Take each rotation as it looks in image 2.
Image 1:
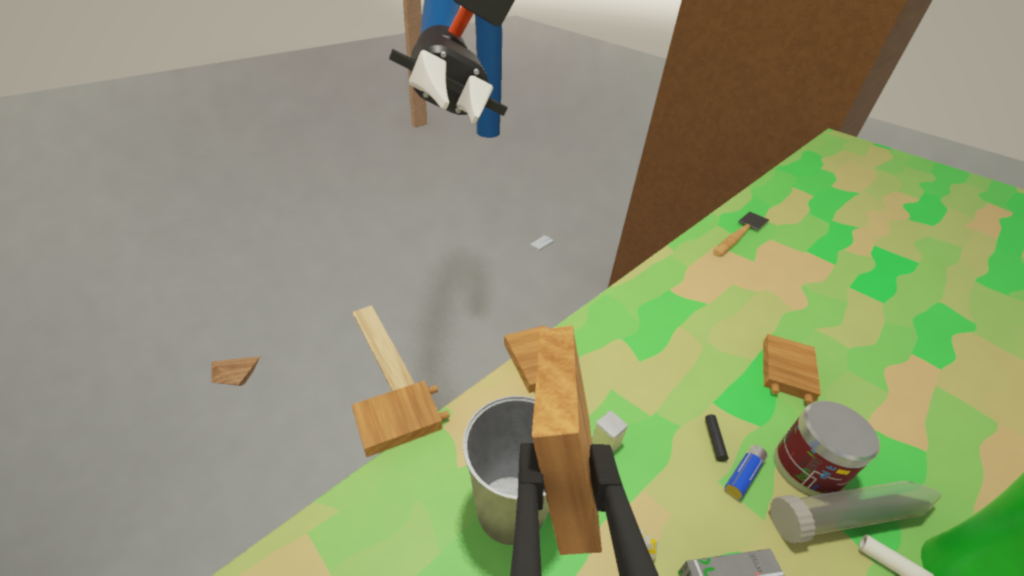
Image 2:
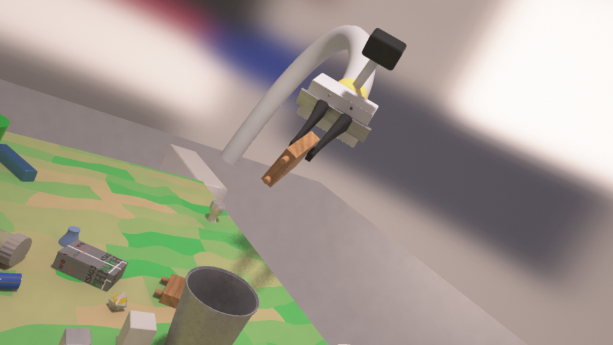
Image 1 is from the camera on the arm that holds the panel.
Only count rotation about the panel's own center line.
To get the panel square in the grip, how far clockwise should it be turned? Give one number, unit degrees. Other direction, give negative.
-12
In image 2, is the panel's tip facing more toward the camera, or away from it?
toward
